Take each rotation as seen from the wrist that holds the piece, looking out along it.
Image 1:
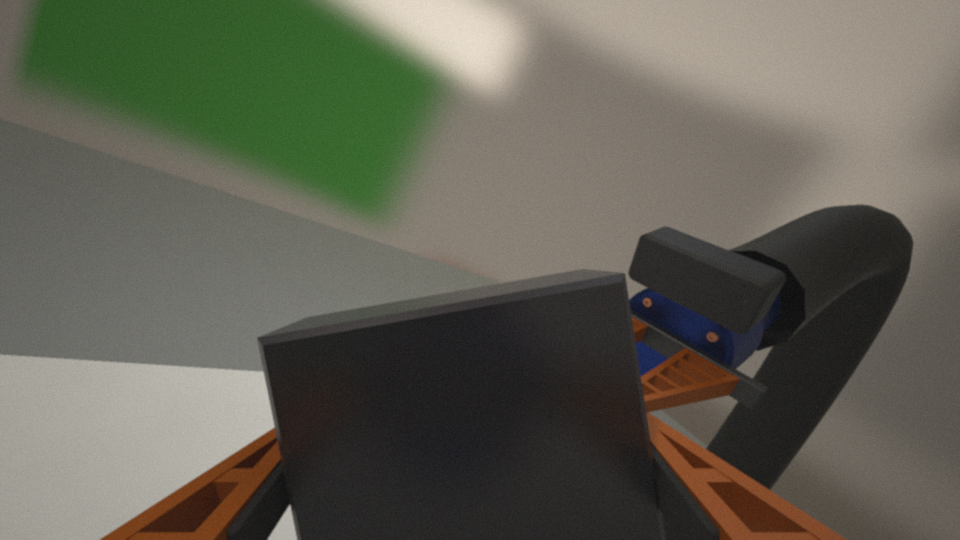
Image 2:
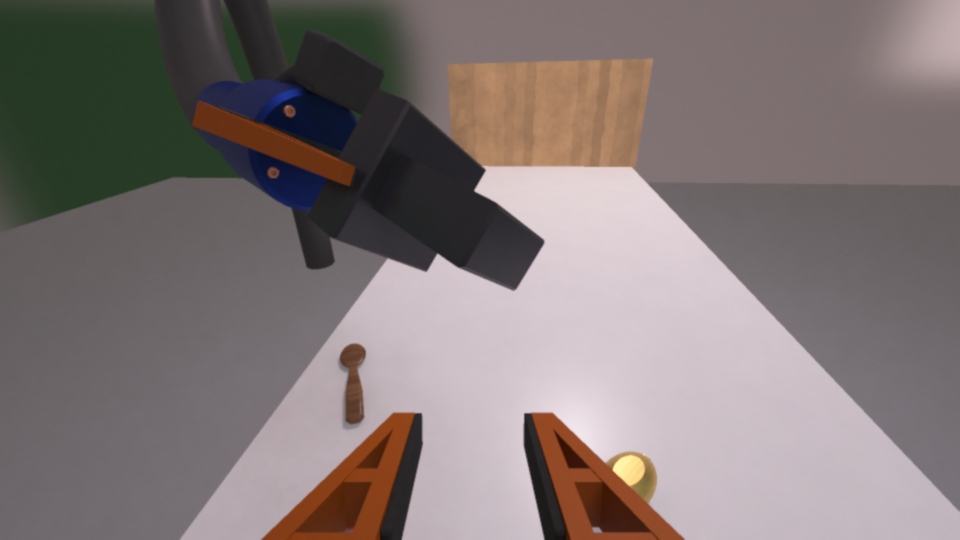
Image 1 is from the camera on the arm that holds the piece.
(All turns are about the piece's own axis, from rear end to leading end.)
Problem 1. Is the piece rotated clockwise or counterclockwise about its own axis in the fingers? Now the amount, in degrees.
Counterclockwise, 10°
